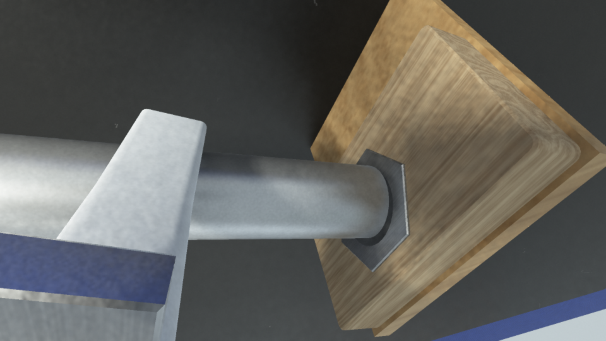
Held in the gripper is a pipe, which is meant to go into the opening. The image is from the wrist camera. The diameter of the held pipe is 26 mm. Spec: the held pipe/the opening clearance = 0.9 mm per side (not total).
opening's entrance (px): (368, 207)
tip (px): (366, 201)
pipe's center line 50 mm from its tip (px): (229, 196)
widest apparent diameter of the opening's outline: 76 px
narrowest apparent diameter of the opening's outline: 45 px
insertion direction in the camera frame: [0.90, 0.11, 0.42]
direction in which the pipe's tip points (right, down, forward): [0.91, 0.07, 0.41]
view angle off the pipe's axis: 56°
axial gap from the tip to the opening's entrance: 1.8 mm
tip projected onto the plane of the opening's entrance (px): (370, 201)
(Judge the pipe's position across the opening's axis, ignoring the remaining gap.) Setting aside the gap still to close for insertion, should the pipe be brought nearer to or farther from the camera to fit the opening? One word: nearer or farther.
farther
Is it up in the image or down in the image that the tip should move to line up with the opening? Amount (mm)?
down, 2.1 mm
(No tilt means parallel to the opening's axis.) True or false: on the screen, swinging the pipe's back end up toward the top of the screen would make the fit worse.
False
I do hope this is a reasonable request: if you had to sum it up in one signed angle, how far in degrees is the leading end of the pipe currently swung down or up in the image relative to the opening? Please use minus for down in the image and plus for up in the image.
+3°
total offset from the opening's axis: 2.4 mm
